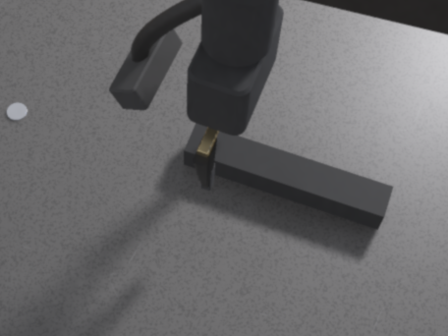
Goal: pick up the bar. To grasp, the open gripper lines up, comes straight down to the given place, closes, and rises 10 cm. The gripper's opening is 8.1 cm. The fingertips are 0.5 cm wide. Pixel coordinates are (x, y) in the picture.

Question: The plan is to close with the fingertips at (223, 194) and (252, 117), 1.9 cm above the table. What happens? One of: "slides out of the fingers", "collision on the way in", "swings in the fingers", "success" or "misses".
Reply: success
